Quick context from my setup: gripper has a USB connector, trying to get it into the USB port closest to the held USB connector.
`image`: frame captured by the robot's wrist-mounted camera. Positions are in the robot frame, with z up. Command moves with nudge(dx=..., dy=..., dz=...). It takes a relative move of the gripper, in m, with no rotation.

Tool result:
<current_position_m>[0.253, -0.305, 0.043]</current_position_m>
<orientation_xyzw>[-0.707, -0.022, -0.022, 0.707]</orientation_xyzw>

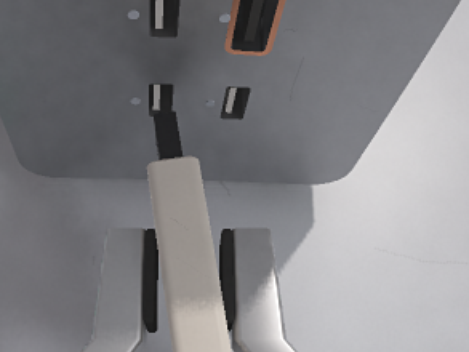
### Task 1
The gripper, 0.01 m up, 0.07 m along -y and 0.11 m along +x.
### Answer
nudge(dx=0.110, dy=-0.070, dz=0.010)

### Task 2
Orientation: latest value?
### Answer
[-0.707, -0.022, -0.022, 0.707]
